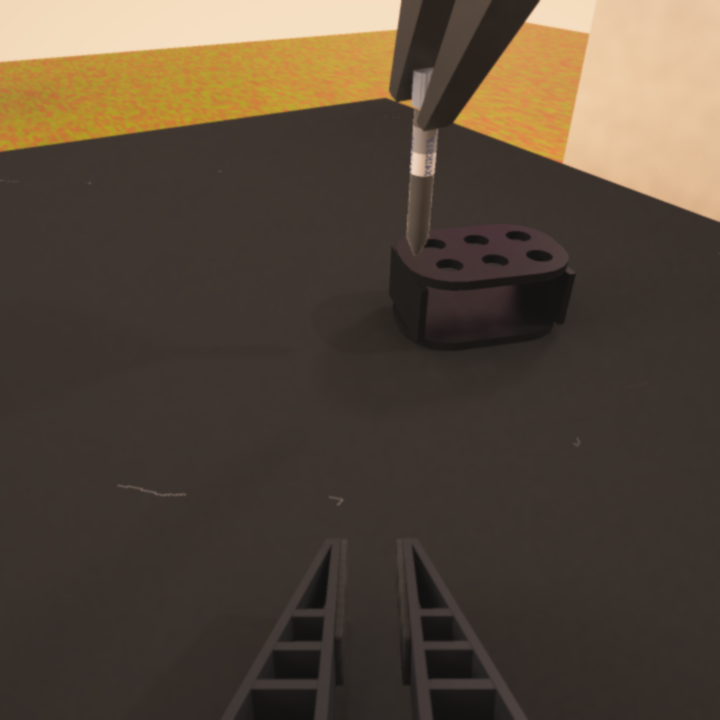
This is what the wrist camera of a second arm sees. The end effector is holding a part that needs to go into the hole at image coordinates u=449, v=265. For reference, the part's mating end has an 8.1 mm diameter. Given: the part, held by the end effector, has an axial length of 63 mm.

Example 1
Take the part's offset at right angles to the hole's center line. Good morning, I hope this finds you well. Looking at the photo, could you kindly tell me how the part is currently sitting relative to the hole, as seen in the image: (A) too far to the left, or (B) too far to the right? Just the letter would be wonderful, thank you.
A
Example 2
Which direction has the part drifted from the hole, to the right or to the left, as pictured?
It has drifted to the left.
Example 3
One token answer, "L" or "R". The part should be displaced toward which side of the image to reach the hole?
R
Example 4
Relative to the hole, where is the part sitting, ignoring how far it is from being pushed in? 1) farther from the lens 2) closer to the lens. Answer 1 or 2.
2
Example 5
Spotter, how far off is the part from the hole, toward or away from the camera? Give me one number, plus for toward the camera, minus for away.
+13 mm
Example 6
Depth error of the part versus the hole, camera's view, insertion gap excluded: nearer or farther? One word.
nearer
